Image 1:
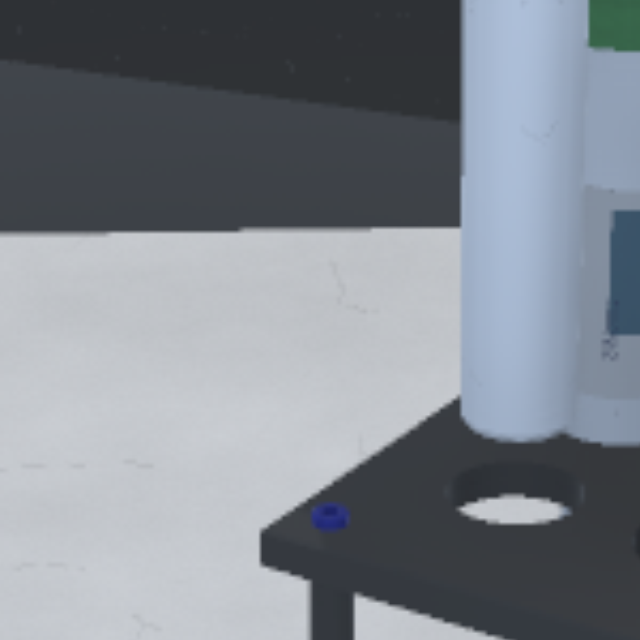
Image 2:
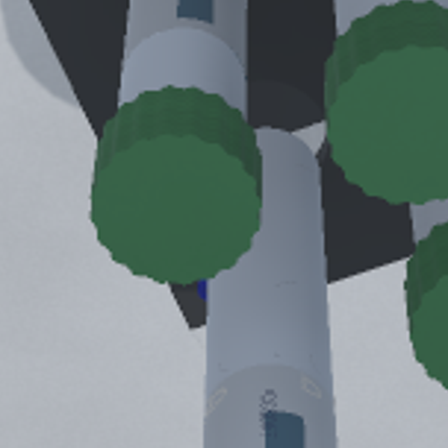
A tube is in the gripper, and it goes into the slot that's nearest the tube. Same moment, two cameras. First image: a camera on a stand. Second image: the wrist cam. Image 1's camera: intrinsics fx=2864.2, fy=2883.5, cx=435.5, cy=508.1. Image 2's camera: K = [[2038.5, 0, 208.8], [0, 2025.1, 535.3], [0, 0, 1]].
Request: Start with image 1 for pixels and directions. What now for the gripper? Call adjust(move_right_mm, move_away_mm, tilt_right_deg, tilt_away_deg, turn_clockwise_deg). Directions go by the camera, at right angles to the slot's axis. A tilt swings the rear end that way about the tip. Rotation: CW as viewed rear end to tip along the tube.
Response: adjust(-0.2, -0.1, 0, 0, 0)
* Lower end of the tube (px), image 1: (518, 418)
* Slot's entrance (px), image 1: (515, 492)
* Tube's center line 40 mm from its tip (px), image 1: (524, 64)
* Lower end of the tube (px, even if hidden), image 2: (265, 172)
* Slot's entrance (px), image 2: (264, 139)
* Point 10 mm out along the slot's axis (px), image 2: (264, 179)
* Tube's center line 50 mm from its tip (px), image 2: (269, 418)
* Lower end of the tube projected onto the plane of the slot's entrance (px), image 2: (264, 137)
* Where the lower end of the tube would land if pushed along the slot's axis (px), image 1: (517, 491)

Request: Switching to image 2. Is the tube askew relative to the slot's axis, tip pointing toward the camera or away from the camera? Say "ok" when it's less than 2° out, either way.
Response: ok
